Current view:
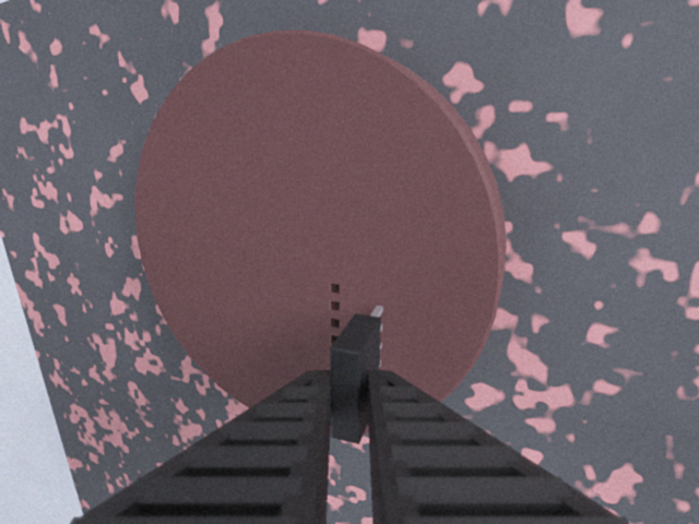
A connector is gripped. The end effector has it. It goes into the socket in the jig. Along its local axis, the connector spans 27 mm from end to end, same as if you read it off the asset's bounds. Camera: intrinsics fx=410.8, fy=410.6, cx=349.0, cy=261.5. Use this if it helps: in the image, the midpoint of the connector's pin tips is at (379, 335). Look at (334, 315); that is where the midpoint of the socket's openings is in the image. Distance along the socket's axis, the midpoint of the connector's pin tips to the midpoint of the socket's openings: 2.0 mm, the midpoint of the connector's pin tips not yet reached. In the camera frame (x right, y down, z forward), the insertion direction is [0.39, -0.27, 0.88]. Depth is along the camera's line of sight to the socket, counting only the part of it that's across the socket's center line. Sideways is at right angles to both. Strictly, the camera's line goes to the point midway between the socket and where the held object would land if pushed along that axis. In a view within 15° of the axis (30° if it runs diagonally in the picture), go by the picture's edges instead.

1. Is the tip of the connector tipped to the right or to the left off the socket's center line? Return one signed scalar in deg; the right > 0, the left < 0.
-4.0

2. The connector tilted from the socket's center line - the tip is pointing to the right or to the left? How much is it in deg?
Left, 4.0°

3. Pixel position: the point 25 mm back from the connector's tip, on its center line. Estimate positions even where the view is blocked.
(348, 391)

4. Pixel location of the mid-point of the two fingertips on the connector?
(349, 385)

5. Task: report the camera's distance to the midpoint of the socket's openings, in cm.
11.3 cm

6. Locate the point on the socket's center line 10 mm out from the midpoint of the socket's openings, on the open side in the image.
(317, 330)

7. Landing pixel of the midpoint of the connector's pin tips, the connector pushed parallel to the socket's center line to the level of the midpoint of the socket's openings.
(381, 332)

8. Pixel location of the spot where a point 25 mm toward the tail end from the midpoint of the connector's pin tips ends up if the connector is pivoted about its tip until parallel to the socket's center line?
(339, 388)
